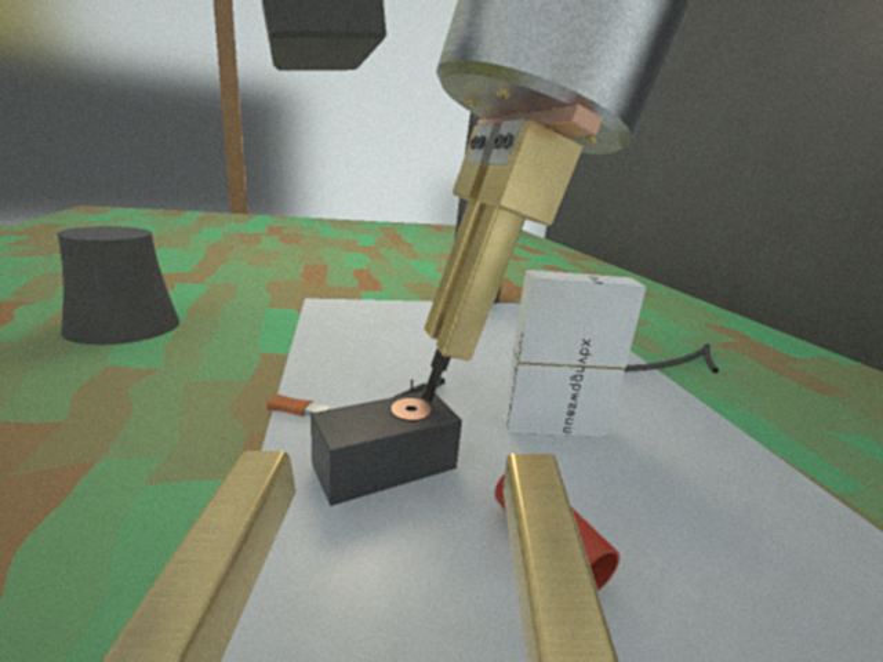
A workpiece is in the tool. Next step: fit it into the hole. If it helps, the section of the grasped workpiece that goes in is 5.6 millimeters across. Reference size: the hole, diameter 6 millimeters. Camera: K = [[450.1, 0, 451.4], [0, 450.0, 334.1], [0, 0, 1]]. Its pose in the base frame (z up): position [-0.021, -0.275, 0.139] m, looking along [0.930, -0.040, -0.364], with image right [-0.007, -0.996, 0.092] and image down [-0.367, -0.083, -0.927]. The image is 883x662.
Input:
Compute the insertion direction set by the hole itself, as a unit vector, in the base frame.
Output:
[0.00, 0.00, -1.00]

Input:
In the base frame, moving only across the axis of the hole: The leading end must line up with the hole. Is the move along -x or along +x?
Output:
-x

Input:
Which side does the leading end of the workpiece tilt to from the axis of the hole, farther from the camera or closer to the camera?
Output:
closer

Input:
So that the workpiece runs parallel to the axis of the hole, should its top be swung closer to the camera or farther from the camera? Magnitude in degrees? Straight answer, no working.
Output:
6 deg closer

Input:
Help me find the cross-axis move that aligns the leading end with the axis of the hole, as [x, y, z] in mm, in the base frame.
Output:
[-8.7, 6.9, 0.0]

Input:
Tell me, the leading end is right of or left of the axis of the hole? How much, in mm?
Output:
7 mm right

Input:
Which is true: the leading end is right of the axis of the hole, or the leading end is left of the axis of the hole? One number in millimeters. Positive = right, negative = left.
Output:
7

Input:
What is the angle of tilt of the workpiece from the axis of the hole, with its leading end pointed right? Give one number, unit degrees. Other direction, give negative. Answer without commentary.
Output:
-15

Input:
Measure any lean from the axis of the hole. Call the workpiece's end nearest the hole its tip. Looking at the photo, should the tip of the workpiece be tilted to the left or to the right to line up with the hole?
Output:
To the right.

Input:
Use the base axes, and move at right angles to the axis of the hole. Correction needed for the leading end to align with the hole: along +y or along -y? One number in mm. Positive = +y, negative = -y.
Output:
7

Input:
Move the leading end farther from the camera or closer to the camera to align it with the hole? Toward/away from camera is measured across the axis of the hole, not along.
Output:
closer

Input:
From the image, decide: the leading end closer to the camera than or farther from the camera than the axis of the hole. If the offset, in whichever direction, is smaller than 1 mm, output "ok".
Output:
farther

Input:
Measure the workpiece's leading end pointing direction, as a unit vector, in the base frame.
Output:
[-0.10, 0.25, -0.96]

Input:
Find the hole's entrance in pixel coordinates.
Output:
(411, 408)

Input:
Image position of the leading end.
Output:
(427, 398)

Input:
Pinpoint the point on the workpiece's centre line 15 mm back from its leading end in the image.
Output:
(437, 371)

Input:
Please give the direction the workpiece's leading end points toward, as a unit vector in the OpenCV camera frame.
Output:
[-0.34, 0.91, 0.25]

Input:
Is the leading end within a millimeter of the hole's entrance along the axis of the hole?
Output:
yes

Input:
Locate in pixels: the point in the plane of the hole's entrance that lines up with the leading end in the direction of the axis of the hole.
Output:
(426, 400)
